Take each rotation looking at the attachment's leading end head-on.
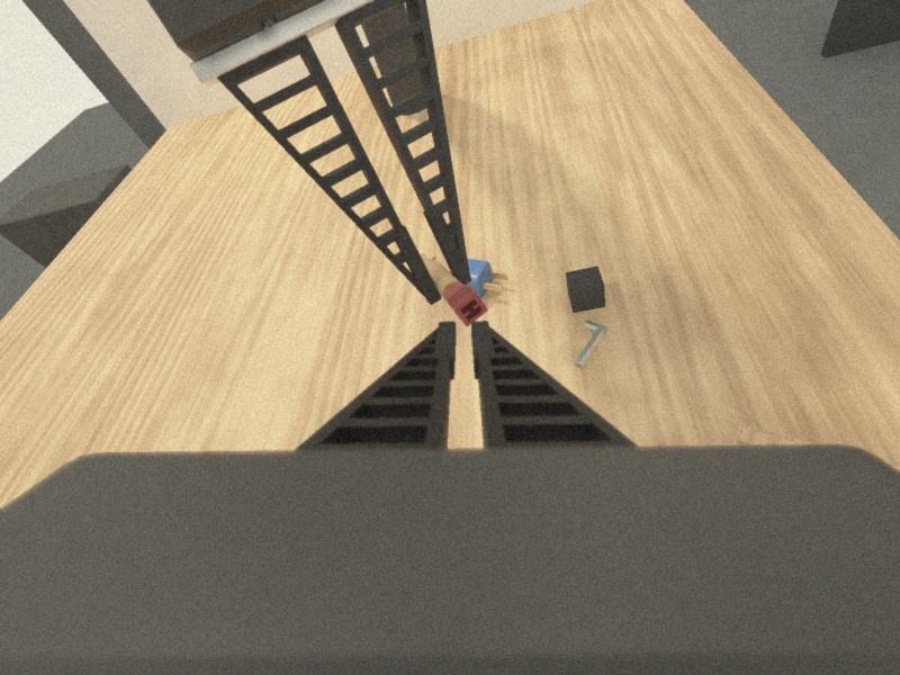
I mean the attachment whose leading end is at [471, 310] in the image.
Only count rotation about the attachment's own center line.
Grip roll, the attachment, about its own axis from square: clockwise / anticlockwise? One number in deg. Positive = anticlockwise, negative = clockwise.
9
